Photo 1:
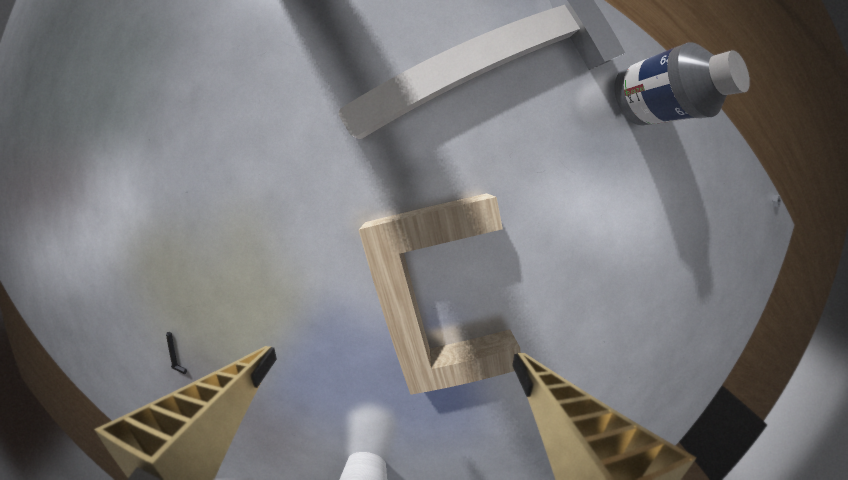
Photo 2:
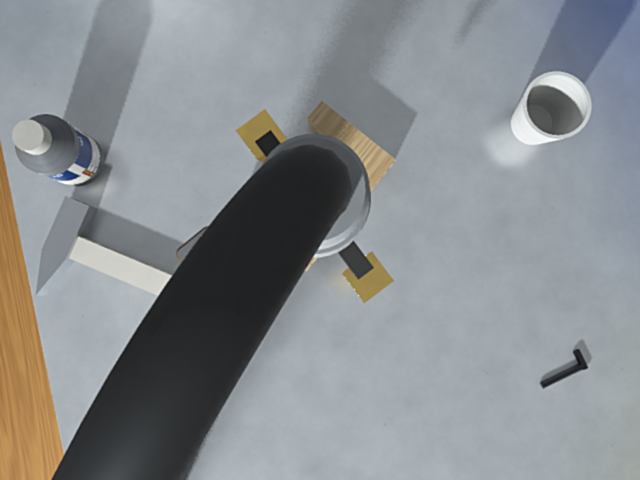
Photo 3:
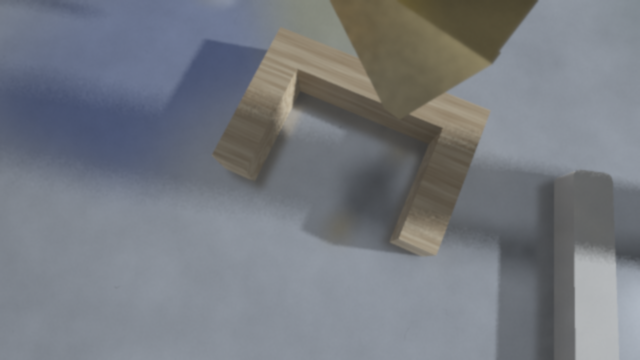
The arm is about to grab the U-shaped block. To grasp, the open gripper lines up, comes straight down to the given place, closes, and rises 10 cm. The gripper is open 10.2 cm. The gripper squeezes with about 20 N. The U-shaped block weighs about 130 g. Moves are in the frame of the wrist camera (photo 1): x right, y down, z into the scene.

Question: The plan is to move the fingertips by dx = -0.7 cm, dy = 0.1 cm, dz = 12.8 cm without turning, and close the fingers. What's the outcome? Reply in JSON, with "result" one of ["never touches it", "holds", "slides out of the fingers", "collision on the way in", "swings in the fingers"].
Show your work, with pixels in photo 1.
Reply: Open fingertips: (337, 300) and (462, 302)
Their height above the table: 0.8 cm
Way in: clear.
The fingers overlap it by 2.4 cm from their tips.
Width at the pads: 2.4 cm
Once gripped, the pads press on it about 15° from head-on.
Weight: about 130 g
Center of mass: (432, 304), 2.5 cm horizontally from the middle of where it's gripped
The pads can hold that.
Answer: {"result": "holds"}

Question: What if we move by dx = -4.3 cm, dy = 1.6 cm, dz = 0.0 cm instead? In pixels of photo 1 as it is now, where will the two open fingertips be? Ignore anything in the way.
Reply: (207, 371) and (410, 396)

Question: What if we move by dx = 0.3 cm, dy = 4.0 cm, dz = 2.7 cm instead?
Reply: (311, 404) and (499, 408)

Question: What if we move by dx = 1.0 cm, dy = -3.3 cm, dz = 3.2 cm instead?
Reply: (317, 272) and (518, 274)

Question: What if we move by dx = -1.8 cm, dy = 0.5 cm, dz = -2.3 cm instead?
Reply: (215, 377) and (478, 399)
